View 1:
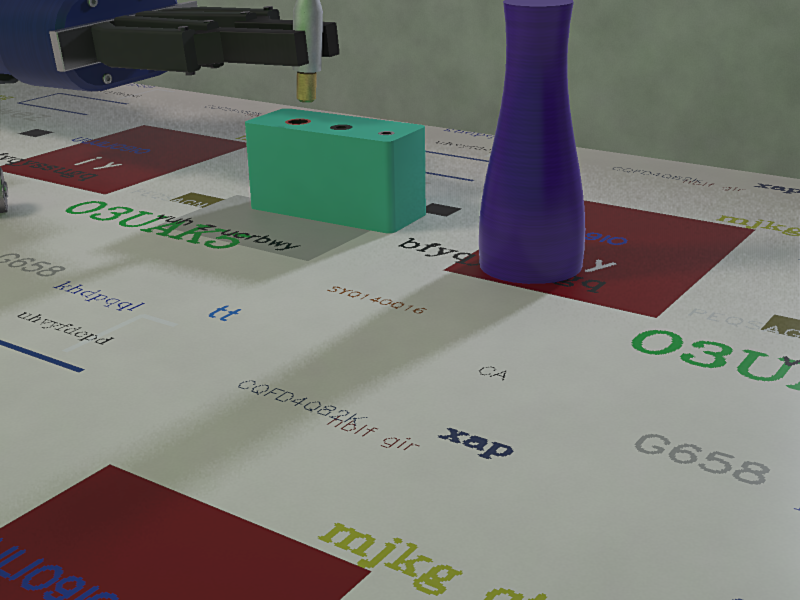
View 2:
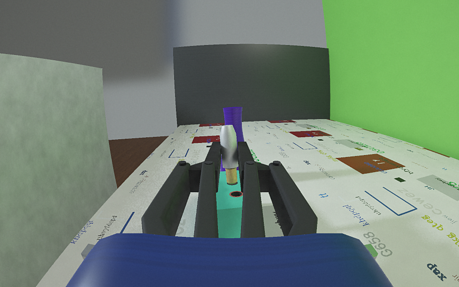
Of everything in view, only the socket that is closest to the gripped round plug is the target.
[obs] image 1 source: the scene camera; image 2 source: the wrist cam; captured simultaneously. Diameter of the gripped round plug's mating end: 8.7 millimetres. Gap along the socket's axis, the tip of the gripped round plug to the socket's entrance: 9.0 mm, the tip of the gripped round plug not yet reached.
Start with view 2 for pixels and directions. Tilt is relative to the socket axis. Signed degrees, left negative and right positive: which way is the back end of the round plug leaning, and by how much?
-2.6°
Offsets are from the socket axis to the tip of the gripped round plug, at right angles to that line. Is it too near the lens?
No
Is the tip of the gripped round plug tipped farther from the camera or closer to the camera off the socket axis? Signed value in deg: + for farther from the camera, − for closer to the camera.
-3.3
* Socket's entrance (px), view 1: [298, 121]
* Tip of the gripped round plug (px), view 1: [306, 101]
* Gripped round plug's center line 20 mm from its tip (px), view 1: [307, 55]
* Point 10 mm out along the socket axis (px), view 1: [296, 99]
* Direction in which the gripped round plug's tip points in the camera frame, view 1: [-0.05, 0.92, 0.39]
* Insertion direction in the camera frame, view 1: [0.02, 0.92, 0.39]
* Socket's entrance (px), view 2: [236, 194]
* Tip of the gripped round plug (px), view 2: [232, 182]
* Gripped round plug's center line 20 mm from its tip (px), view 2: [230, 158]
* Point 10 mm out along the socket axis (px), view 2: [235, 182]
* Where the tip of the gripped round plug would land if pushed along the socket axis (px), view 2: [232, 192]
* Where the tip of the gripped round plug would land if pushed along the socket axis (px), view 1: [307, 121]
